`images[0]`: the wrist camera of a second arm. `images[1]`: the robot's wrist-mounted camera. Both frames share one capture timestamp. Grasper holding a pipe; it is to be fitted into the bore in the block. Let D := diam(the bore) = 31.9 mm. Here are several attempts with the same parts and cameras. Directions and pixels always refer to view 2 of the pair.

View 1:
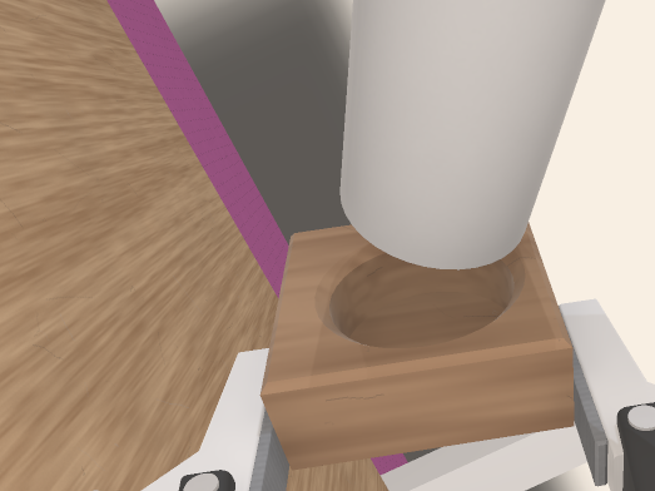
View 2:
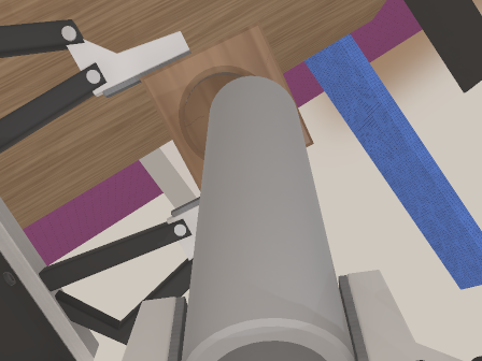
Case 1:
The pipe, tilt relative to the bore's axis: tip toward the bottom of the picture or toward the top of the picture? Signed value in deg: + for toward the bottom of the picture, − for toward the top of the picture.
-21
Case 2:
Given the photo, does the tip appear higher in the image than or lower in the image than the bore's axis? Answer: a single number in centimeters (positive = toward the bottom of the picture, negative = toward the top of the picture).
0.15
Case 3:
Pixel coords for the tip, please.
(254, 122)
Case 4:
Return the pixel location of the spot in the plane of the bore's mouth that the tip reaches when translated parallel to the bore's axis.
(251, 122)

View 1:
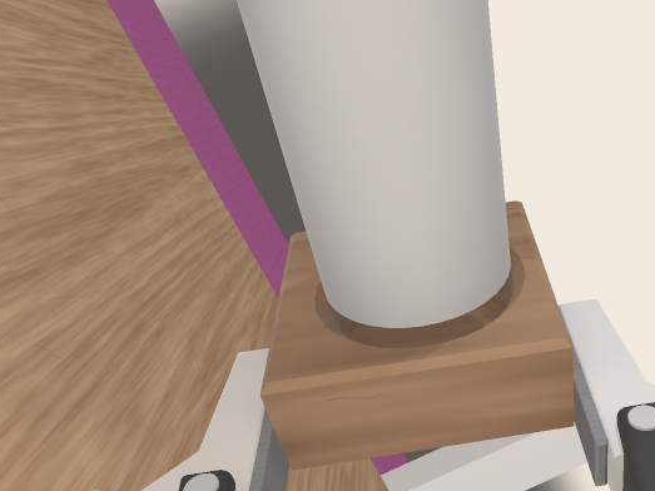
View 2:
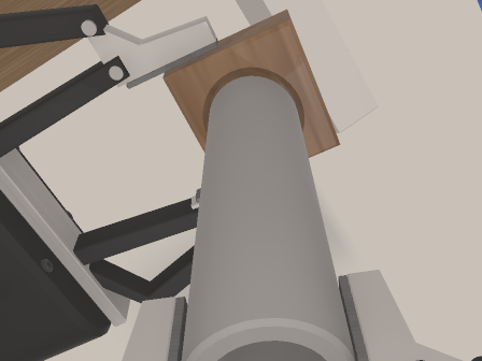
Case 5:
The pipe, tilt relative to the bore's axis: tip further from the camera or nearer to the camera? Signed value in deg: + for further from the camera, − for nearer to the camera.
0
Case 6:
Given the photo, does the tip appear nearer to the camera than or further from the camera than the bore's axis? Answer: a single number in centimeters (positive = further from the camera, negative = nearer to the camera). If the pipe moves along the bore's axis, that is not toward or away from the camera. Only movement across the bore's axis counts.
0.00
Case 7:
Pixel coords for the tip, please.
(254, 122)
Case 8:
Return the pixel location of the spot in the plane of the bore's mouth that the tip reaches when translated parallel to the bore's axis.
(254, 119)
